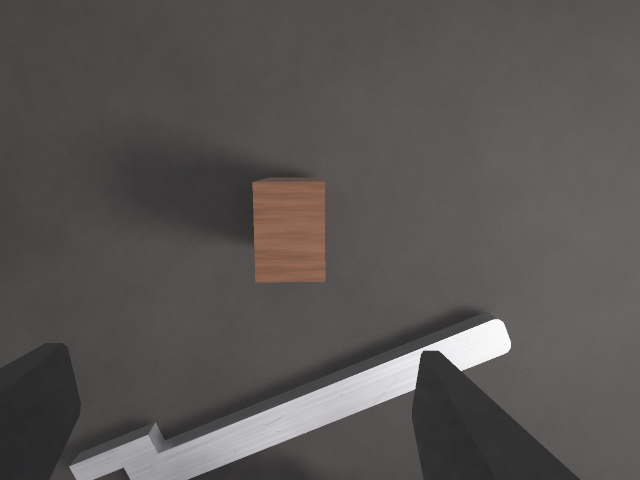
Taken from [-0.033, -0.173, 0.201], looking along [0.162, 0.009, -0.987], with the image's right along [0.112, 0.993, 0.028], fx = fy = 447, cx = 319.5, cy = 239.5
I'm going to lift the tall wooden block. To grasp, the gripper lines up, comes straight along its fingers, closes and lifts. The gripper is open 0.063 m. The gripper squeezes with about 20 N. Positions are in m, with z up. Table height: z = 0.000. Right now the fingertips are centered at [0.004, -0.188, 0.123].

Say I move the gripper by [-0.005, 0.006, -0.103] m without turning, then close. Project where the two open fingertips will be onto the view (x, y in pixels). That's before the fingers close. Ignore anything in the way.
[217, 248] and [370, 252]

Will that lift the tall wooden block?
Yes

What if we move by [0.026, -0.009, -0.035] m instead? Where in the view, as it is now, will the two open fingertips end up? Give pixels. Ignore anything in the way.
[126, 411] and [359, 415]
